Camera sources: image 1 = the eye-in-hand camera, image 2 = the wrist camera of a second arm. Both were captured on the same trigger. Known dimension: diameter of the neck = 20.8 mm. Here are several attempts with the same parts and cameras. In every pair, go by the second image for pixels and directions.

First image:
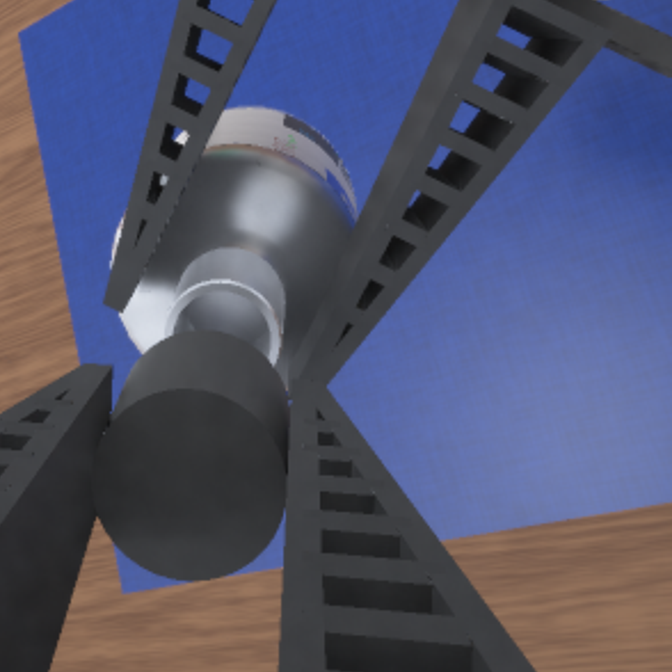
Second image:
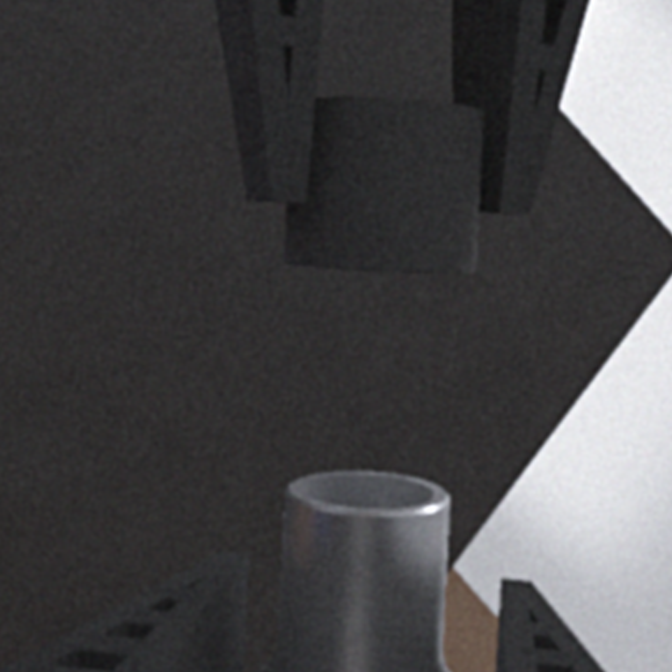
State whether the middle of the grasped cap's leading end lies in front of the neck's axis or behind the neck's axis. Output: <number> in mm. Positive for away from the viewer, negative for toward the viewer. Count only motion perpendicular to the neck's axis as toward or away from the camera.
0.0
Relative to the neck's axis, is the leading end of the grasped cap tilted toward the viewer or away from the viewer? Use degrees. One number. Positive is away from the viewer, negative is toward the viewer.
0

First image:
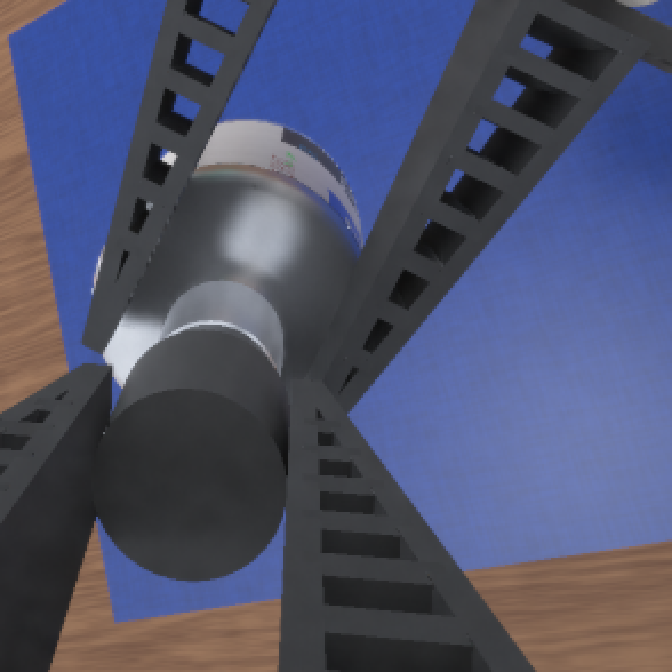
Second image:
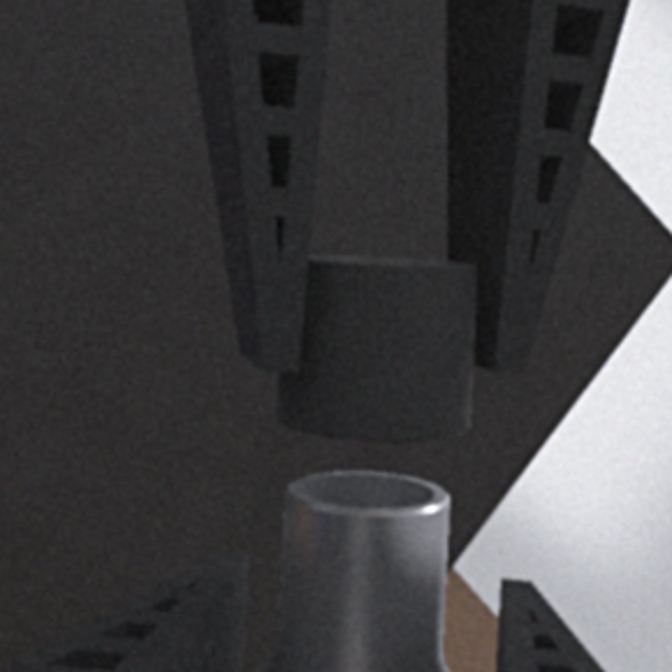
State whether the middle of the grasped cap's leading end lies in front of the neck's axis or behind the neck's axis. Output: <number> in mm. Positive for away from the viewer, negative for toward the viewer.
0.1
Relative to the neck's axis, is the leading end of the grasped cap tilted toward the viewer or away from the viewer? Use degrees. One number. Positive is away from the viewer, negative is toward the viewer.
0

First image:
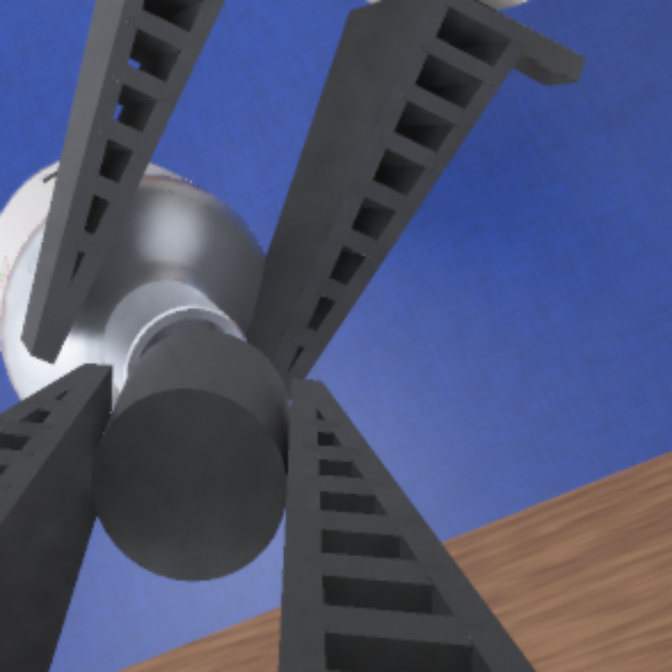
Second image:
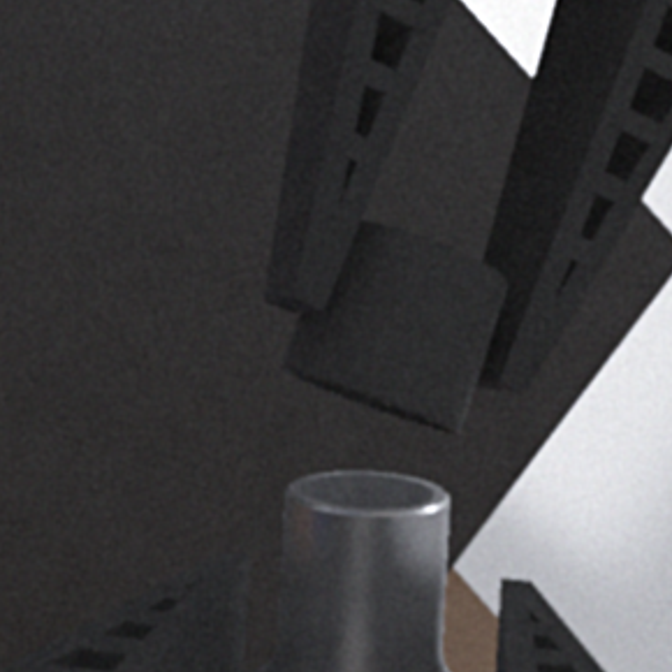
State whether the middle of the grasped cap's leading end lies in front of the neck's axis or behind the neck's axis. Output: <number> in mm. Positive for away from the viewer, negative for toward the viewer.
2.4
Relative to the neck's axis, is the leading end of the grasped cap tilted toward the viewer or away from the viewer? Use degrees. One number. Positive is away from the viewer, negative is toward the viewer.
-13
